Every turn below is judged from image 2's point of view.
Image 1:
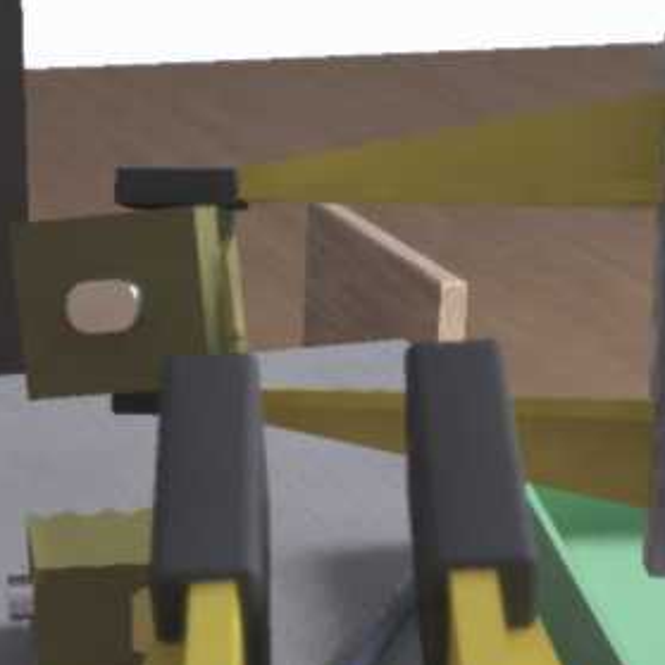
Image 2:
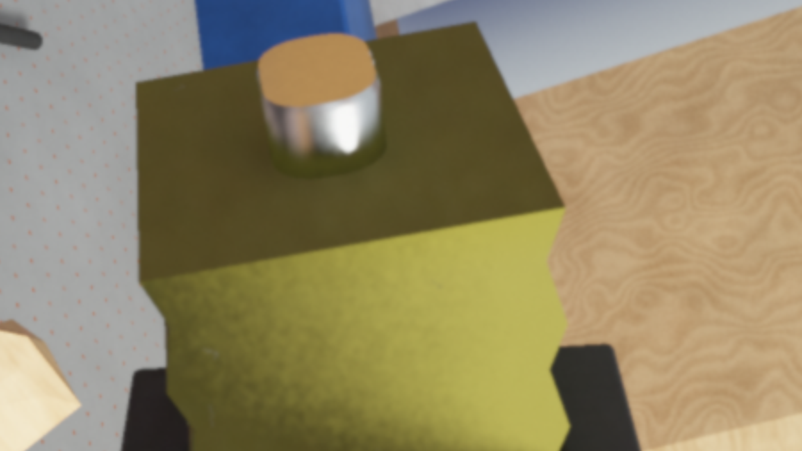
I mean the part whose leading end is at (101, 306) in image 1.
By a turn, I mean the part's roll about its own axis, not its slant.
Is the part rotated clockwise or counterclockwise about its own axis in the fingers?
counterclockwise

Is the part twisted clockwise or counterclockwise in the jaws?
counterclockwise
